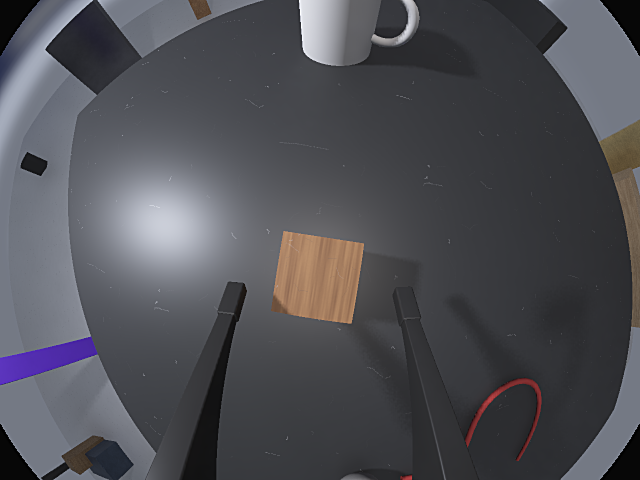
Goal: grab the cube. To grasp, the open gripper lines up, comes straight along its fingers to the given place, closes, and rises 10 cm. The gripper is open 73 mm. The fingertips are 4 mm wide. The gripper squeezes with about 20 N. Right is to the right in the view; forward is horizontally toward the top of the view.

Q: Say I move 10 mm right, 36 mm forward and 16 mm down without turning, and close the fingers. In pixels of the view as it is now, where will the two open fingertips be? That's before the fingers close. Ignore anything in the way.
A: [273, 220] and [400, 224]

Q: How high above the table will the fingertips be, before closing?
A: 34 mm

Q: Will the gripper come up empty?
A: Yes
